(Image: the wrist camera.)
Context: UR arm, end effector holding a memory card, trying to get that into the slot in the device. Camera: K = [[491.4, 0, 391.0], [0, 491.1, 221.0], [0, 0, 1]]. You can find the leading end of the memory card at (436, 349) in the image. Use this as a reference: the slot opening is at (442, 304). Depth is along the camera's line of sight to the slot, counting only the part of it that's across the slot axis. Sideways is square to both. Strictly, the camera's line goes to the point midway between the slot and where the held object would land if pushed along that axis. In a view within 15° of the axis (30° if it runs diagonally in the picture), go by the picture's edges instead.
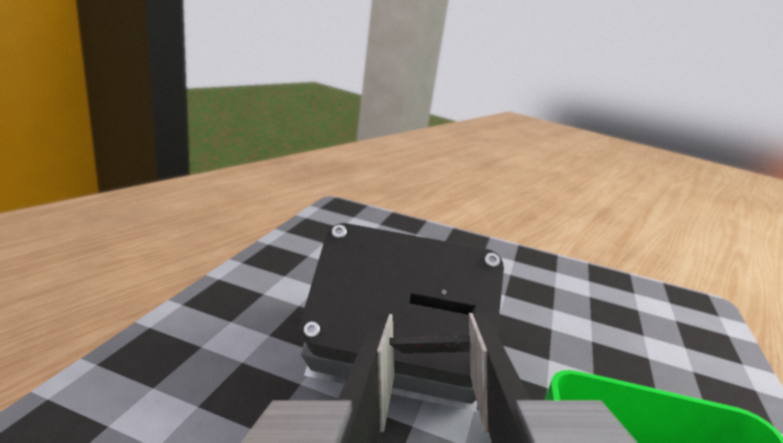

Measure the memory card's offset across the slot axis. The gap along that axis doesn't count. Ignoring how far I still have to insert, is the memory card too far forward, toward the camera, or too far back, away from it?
It's too far forward.
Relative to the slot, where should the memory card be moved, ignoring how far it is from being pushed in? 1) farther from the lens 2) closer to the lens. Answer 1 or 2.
1
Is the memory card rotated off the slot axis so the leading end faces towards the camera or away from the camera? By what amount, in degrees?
Away, 11.2°
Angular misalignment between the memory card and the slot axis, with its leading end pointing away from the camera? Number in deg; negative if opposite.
+11.2
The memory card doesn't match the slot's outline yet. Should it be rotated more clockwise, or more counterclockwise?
It should be rotated more clockwise.
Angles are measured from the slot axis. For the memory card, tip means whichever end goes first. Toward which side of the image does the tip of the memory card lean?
Right
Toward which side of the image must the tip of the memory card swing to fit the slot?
Left
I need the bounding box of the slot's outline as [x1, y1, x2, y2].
[408, 293, 475, 315]
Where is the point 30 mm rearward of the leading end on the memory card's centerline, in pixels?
(429, 340)
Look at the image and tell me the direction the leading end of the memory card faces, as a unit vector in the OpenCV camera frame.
[0.15, 0.33, 0.93]
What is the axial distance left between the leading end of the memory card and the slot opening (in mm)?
10.7 mm
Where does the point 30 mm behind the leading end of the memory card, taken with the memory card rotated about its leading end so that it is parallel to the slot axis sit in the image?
(445, 326)
